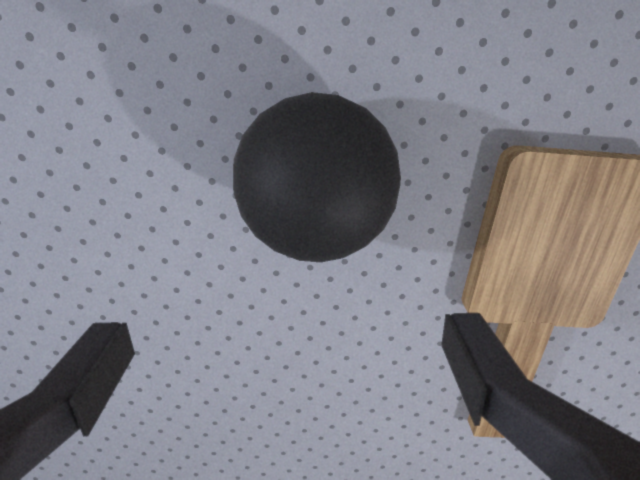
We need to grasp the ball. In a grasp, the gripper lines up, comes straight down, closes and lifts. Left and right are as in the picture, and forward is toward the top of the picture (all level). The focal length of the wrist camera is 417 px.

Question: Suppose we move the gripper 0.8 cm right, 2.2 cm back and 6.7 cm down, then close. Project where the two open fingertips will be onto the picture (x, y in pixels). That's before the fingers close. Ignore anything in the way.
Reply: (214, 282) and (414, 277)

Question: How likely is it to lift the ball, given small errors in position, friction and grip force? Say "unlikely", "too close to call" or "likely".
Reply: unlikely

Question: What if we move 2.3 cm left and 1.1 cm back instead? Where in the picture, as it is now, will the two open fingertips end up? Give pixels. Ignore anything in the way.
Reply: (63, 367) and (364, 359)

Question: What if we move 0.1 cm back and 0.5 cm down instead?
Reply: (138, 328) and (438, 320)

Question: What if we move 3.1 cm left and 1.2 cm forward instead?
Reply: (13, 306) and (338, 297)

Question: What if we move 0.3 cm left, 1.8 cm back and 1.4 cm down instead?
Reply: (150, 353) and (417, 345)
